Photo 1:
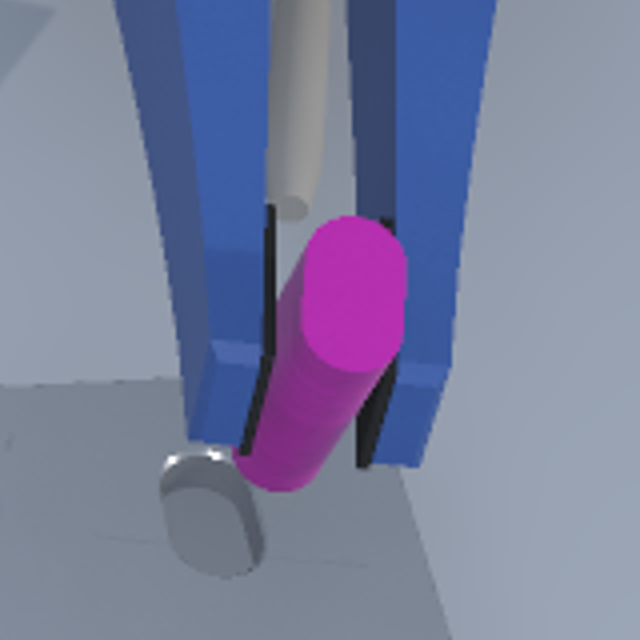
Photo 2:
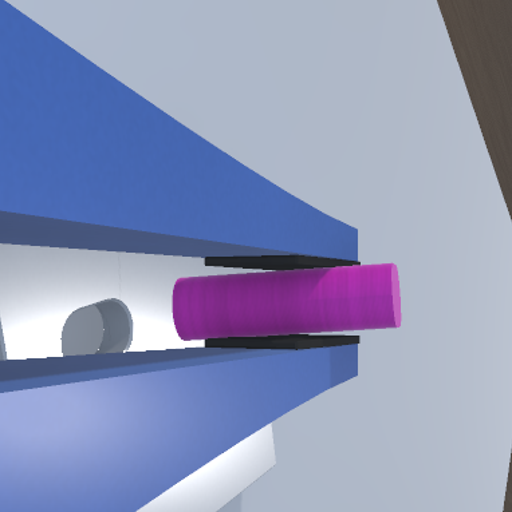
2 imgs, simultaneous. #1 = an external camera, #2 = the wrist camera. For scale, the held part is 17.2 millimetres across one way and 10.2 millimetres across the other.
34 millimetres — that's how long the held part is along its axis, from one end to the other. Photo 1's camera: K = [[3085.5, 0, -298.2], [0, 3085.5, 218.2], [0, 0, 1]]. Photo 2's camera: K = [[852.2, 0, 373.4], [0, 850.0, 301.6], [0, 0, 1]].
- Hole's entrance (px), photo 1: (212, 512)
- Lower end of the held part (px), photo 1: (278, 419)
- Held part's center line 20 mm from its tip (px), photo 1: (321, 348)
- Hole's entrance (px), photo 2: (99, 335)
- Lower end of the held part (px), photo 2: (189, 309)
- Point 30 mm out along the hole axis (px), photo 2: (248, 338)
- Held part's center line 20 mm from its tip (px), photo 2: (309, 301)
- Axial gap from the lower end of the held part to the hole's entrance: 18.3 mm
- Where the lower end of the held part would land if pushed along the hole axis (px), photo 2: (101, 309)
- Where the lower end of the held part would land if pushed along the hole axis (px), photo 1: (252, 521)
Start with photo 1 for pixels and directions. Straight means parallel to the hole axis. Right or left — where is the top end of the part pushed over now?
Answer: It is pushed over to the right.
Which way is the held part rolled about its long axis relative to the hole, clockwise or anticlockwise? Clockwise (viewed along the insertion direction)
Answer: Clockwise
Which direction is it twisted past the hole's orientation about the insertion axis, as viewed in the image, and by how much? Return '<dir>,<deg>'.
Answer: clockwise,12.6
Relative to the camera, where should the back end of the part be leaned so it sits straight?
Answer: Away from the camera
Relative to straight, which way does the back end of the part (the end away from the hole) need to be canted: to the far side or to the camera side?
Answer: Far side
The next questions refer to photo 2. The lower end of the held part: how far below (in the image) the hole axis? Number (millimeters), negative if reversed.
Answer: -4.6
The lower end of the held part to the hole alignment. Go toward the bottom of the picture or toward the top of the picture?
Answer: Down
